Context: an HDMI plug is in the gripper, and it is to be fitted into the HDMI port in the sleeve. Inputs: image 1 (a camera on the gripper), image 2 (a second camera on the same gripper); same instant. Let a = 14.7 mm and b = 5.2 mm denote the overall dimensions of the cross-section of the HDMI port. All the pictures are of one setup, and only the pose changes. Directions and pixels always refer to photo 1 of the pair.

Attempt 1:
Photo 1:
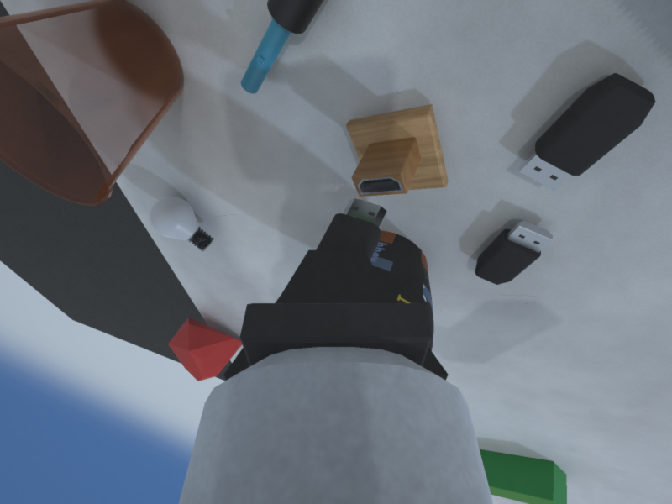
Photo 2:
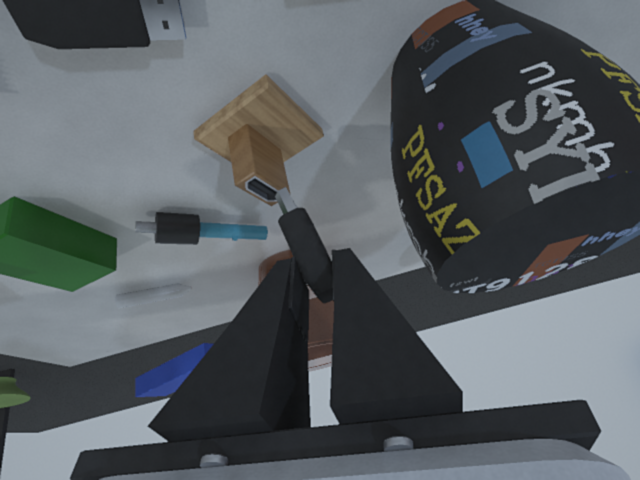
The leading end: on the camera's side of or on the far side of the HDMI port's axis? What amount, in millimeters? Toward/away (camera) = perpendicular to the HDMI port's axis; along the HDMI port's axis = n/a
Far side, 6.4 mm
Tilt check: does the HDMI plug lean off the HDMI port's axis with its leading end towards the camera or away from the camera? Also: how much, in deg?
Towards, 12 degrees
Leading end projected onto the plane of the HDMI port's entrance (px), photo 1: (372, 197)
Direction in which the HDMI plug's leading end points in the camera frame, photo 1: [0.42, -0.82, 0.40]

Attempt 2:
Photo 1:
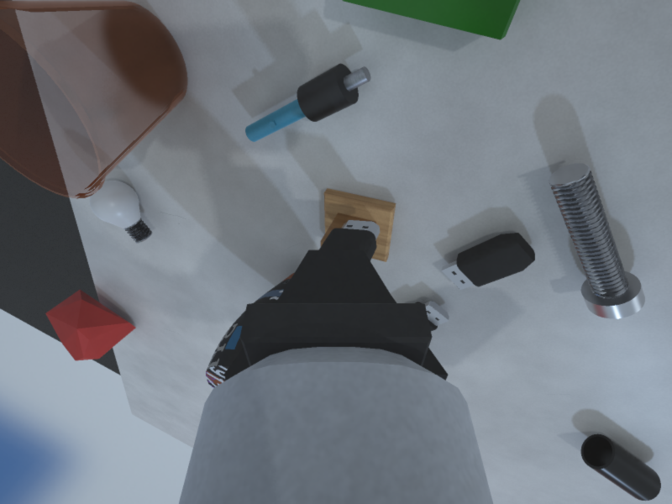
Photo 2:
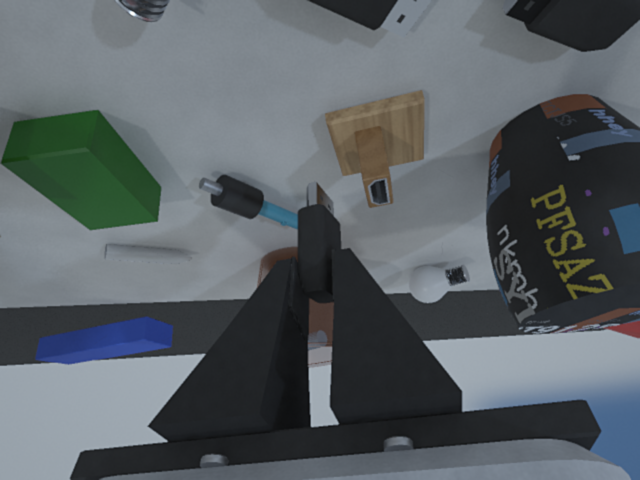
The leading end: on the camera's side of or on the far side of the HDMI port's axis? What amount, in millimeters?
Camera's side, 21.1 mm
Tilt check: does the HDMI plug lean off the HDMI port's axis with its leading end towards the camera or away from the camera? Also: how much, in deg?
Away, 4 degrees
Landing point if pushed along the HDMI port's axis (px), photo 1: (362, 223)
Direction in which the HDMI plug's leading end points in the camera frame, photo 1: [0.36, -0.60, 0.71]
